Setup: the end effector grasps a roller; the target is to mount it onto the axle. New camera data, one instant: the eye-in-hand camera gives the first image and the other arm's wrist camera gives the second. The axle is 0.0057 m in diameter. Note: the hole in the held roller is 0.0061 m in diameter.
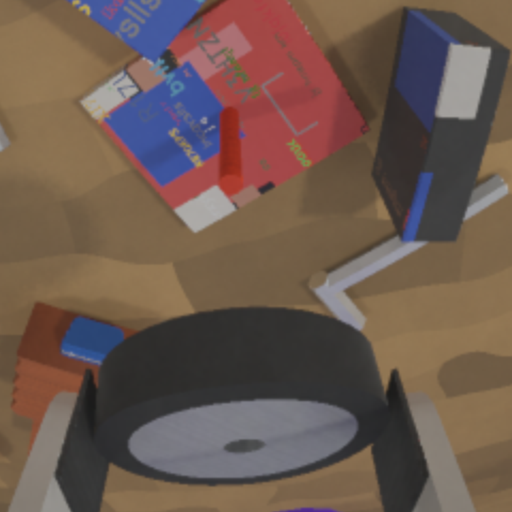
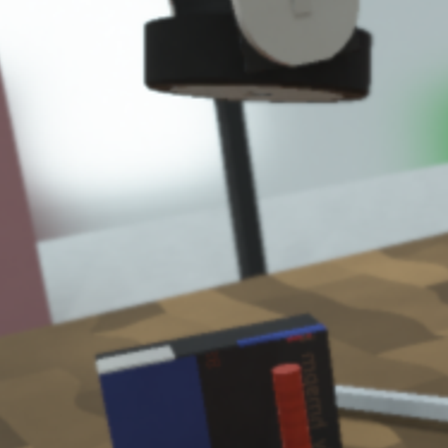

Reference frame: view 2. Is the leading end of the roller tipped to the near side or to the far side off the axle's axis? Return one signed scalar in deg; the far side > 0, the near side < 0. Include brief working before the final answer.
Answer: If it were straight, the roller would be seen about 88° from end-on
It's seen about 94° from end-on
Its rear end leans 94 - 88 = 6° to the far side, so its leading end points to the near side
So: -6
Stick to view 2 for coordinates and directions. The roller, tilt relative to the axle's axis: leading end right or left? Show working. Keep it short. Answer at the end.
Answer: Leading end at (257,94)
10 mm back along its center line: (258,40)
If it were straight, that would be at (250,40)
The difference has a component of 8.4 px right
At about 5.33 px/mm, that's 8.4 / 5.33 = 1.6 mm
Its rear end leans asin(1.6 / 10) = 9° that way, so its leading end points left
So: left
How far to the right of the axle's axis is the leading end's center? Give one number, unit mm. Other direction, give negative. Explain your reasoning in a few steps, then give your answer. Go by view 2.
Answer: Leading end at (257,94), axle at (286,368)
Gap along the axis ≈ 54.7 mm
Pushed straight on, it lands at (295,366)
Its miss has a component of 9.6 px right
Scale that way ≈ 4.93 px/mm
Offset = 9.6 / 4.93 = 1.9 mm
So: 1.9
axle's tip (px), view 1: (230,185)
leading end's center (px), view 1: (237,379)
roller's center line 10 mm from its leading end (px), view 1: (243,437)
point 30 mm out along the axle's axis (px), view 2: (265,223)
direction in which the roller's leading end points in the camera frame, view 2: [-0.03, 0.99, 0.13]
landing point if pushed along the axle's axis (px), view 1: (232,192)
